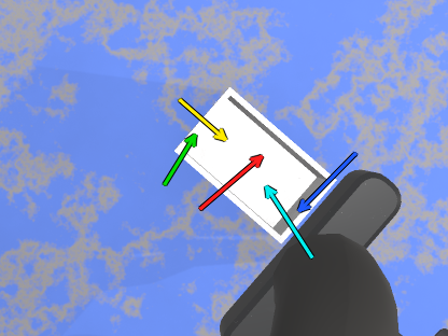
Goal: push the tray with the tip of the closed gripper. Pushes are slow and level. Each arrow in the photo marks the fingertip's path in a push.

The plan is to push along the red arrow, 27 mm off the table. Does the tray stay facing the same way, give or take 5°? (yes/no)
yes
